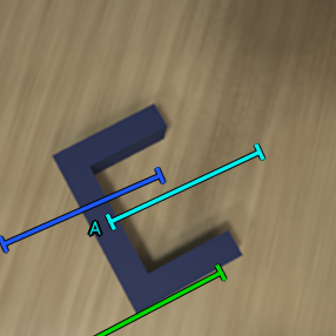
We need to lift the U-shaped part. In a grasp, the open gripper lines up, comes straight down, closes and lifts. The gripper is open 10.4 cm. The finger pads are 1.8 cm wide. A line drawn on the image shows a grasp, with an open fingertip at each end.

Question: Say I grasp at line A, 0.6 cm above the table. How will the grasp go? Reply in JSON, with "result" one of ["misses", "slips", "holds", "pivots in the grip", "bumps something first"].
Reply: {"result": "bumps something first"}
